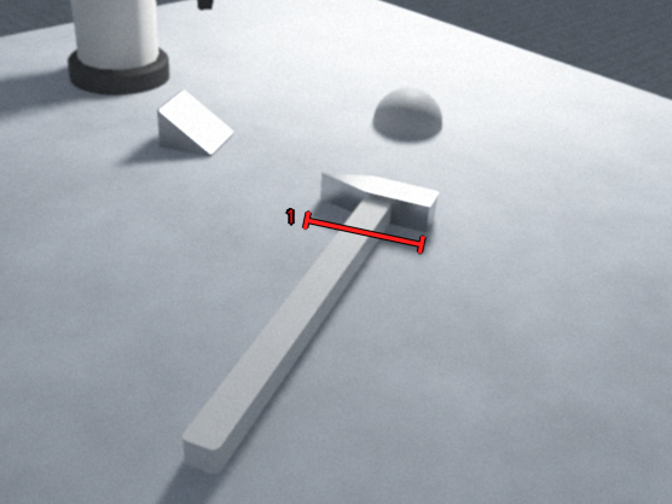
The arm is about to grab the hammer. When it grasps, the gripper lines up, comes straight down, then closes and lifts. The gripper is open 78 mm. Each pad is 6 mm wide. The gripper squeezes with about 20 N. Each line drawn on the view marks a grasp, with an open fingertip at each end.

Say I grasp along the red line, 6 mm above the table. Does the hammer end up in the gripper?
Yes
